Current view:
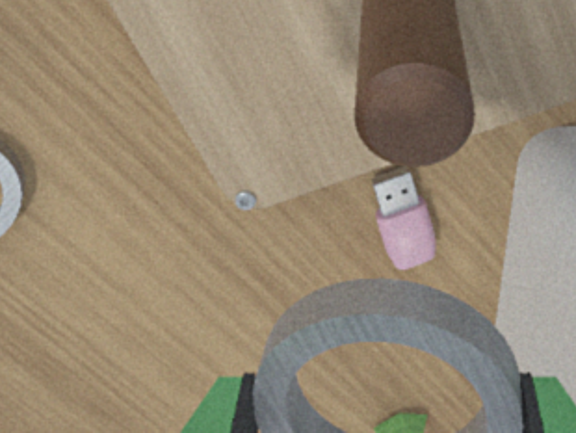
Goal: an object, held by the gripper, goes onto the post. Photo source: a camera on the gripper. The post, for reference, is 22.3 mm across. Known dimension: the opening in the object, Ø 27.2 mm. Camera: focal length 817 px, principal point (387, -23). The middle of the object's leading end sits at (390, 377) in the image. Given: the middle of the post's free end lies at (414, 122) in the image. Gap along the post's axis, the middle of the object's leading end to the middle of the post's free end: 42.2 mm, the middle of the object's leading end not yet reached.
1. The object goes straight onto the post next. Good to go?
Not yet. Tilt the object's back end 6.3° to the right, pivoting on its leading end. Shift the object 5 mm to the right and 15 mm toward the viewer. Then slide it straight on.
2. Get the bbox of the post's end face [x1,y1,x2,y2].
[364, 78, 465, 164]
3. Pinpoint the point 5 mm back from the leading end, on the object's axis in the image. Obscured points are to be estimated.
(386, 407)
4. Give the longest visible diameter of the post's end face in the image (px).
101
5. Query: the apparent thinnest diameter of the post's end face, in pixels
86
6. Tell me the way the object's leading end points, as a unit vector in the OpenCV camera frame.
[0.11, -0.39, 0.91]
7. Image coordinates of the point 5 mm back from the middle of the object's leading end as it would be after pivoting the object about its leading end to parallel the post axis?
(390, 407)
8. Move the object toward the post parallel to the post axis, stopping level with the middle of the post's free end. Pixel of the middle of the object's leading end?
(389, 190)
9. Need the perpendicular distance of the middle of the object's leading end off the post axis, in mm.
16
